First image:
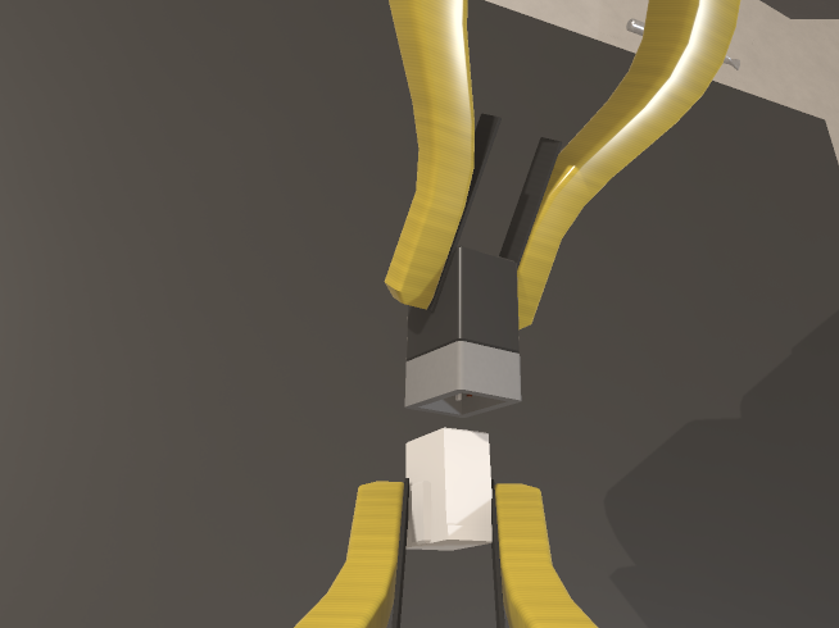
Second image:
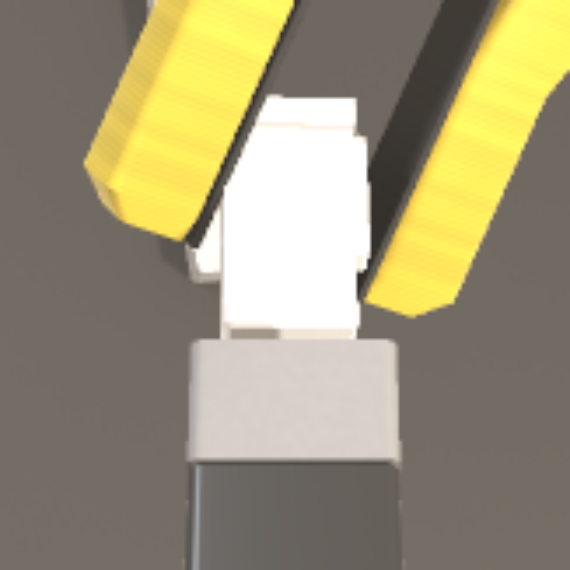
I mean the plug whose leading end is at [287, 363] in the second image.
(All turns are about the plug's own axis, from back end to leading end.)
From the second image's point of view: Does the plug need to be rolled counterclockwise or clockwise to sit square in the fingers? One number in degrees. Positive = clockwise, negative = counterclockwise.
32

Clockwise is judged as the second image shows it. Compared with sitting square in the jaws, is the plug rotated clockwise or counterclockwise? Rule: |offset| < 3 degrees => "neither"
Counterclockwise

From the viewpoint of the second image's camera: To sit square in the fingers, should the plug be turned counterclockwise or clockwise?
Clockwise

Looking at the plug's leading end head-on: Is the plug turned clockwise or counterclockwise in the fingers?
Counterclockwise
